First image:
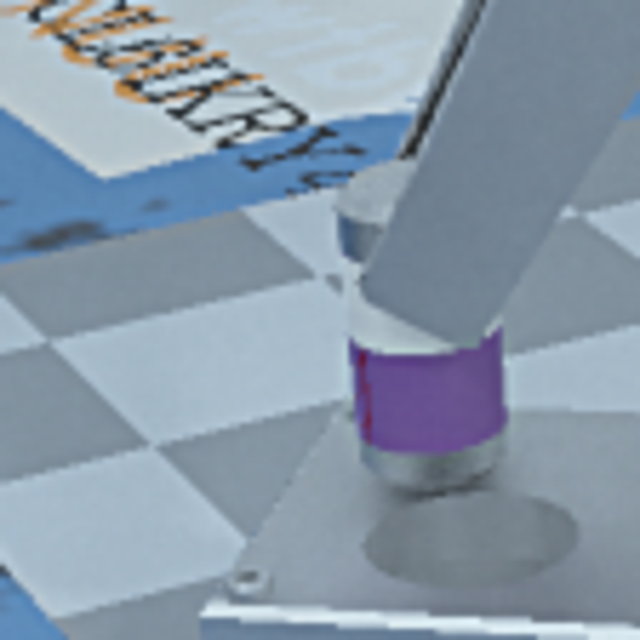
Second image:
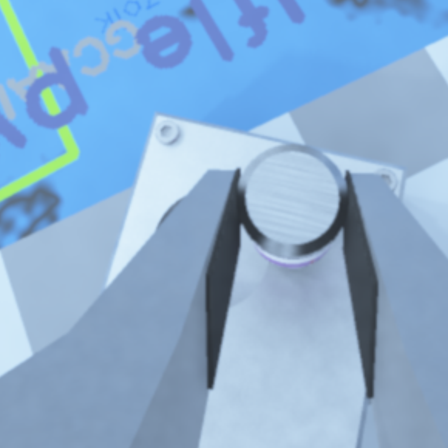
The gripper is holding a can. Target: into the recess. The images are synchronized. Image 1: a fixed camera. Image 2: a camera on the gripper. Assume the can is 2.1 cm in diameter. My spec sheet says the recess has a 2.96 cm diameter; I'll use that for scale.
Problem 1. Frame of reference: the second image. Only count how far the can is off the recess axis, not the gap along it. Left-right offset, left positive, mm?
-20 mm
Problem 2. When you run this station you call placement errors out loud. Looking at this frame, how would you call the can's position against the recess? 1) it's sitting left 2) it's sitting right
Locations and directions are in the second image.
2
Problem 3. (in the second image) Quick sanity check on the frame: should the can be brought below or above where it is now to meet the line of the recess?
Below
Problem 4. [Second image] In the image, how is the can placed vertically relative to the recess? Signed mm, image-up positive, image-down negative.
+5 mm
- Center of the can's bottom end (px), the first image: [435, 463]
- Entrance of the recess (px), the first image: [472, 539]
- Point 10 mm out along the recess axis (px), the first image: [466, 470]
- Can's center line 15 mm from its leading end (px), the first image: [427, 362]
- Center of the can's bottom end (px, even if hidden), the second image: [291, 224]
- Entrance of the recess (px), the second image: [210, 248]
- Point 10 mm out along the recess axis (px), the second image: [205, 244]
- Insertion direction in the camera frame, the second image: [0.08, 0.33, 0.94]
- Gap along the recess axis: 2 mm
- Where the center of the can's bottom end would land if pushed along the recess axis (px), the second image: [291, 225]
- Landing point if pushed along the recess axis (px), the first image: [436, 477]
